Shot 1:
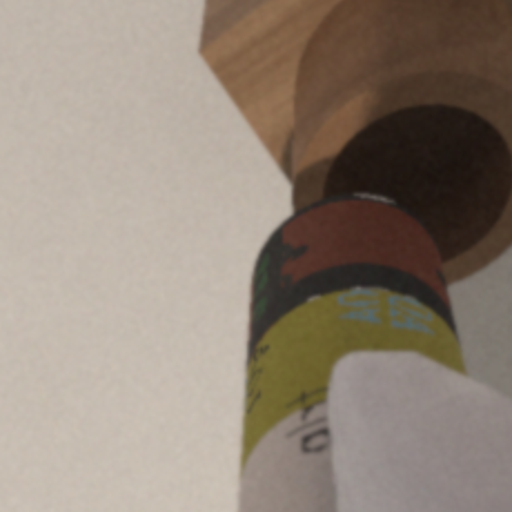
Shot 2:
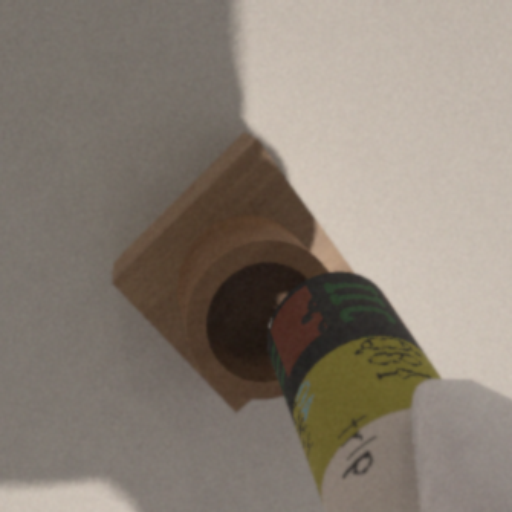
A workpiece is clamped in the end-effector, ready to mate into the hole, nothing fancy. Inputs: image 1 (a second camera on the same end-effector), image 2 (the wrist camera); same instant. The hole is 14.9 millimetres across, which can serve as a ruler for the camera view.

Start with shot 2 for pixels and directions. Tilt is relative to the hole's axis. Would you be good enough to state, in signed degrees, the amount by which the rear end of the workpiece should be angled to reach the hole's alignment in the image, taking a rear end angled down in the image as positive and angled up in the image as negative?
-10°
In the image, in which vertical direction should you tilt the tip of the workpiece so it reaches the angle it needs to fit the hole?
Down
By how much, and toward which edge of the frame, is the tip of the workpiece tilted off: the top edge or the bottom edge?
10° toward the top edge
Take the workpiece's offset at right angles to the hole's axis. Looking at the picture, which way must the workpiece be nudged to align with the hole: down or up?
Down
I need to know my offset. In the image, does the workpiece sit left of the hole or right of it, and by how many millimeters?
Right of it, 5.5 mm
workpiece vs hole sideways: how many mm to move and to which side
5.5 mm, left
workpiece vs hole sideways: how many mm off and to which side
5.5 mm, right
